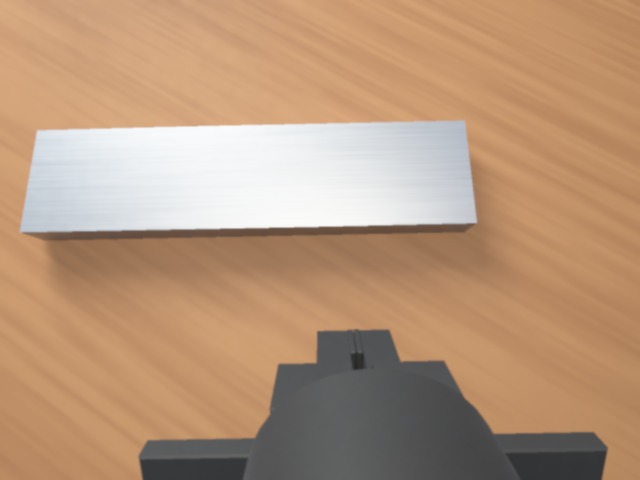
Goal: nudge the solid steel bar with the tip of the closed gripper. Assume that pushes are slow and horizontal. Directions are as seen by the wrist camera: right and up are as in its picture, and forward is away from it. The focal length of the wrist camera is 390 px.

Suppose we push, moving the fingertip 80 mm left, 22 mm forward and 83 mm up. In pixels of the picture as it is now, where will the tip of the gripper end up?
(162, 142)

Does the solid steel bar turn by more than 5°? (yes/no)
yes

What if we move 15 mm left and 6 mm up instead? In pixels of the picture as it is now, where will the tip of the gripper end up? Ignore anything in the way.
(313, 332)

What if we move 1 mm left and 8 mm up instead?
(350, 328)

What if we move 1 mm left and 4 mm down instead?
(349, 360)

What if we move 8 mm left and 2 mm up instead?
(332, 344)

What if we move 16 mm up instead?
(352, 306)
